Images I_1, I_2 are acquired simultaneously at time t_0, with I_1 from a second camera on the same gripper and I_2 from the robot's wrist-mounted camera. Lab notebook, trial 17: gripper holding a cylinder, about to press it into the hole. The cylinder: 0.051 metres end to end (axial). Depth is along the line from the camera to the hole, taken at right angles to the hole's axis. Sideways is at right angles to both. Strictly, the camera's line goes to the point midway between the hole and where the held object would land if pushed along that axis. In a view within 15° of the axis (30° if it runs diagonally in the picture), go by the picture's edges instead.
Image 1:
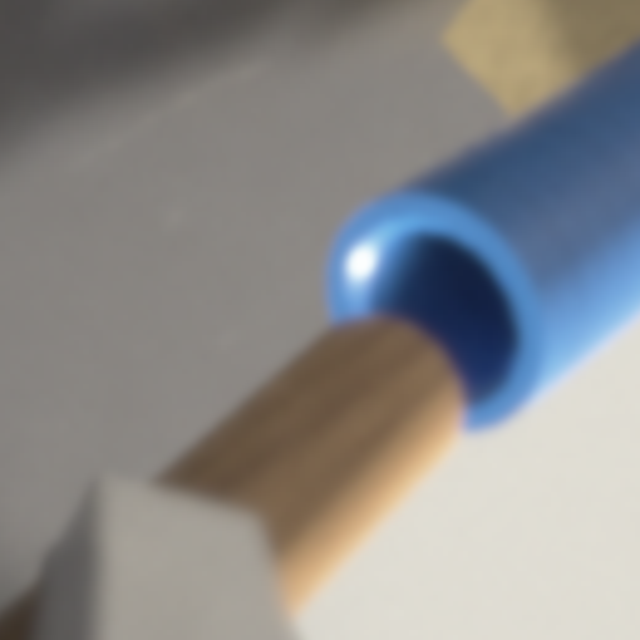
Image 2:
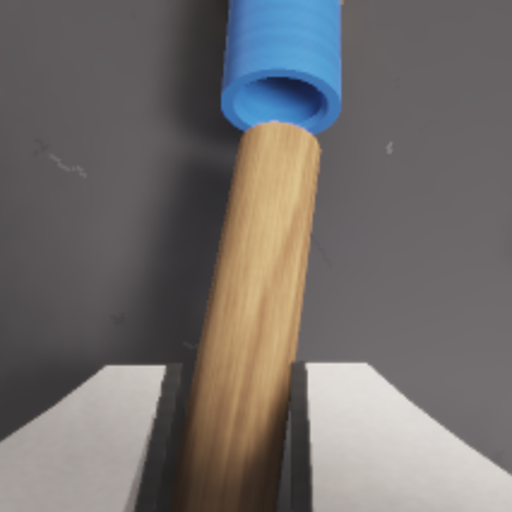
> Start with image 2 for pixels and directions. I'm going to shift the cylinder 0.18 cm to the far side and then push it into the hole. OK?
No. Swing the cylinder's back end 5° right and 6° to the far side, pivoting on its leading end. Then make that move, and push it straight in.
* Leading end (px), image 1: [383, 394]
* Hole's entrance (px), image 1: [432, 315]
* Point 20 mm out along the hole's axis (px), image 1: [190, 485]
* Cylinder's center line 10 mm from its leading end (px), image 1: [287, 487]
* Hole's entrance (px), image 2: [280, 105]
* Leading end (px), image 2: [280, 148]
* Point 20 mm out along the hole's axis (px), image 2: [273, 275]
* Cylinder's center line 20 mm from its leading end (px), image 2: [252, 323]
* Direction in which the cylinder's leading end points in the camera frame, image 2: [0.11, -0.70, 0.70]
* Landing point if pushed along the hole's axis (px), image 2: [282, 96]
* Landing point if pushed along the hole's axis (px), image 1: [456, 341]
